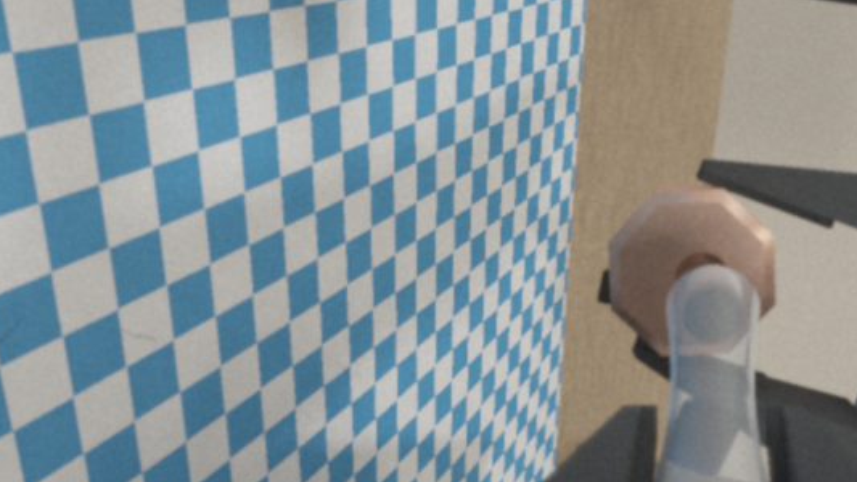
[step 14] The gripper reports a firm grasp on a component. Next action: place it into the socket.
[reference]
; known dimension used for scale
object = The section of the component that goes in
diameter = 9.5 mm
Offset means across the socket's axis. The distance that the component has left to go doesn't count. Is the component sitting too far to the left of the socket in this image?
No

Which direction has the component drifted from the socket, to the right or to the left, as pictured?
It has drifted to the right.

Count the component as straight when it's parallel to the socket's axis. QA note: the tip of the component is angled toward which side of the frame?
Right

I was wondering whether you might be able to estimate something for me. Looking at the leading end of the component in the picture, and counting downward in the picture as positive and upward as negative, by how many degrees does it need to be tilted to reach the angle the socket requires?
+16°
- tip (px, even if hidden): (713, 287)
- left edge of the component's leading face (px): (689, 287)
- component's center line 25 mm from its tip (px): (712, 357)
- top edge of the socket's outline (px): (702, 252)
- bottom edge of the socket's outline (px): (702, 306)
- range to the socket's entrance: 17.1 cm
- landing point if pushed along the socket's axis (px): (711, 278)
